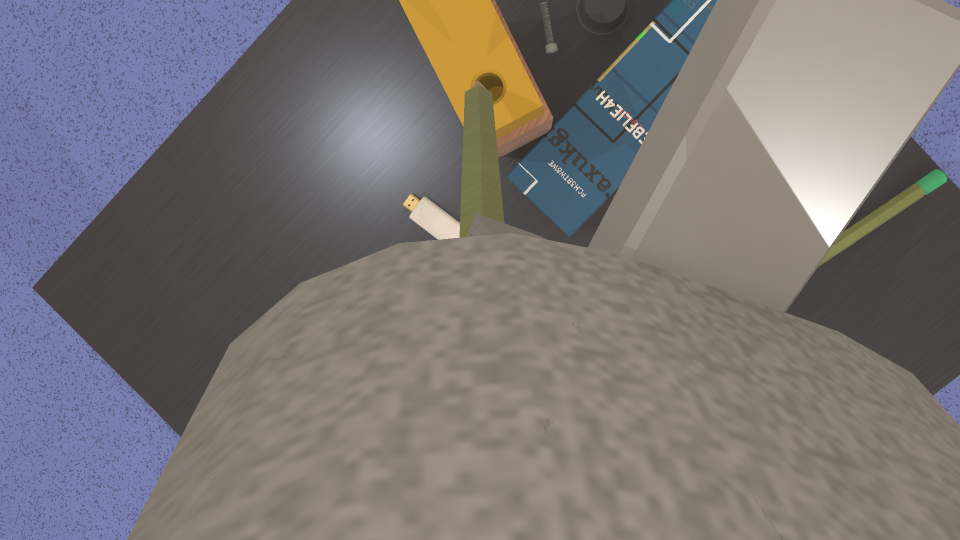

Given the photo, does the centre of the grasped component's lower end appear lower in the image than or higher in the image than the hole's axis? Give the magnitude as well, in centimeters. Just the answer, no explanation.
0.05 cm higher
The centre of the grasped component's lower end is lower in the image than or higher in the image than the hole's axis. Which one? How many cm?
0.05 cm higher
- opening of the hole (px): (488, 87)
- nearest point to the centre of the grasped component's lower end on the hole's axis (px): (485, 83)
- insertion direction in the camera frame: [0.10, -0.14, 0.98]
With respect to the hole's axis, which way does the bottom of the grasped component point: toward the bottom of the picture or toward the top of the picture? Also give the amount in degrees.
20° up
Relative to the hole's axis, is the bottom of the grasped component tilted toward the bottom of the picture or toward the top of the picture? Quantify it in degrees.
20° up
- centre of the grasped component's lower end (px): (477, 82)
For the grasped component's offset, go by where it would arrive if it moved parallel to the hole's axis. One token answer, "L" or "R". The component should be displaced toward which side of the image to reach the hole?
R
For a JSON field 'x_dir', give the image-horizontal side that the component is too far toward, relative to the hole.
left
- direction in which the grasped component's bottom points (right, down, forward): [-0.01, -0.48, 0.88]
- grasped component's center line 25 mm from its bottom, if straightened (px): (468, 71)
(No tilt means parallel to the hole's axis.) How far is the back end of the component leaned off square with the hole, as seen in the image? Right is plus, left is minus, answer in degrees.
6°
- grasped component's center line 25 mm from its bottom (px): (478, 106)
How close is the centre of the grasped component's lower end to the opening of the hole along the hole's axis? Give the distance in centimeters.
Unclear from nearly end-on: roughly 0.00 to 1.90 cm. A look from the side would settle it.
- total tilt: 21°
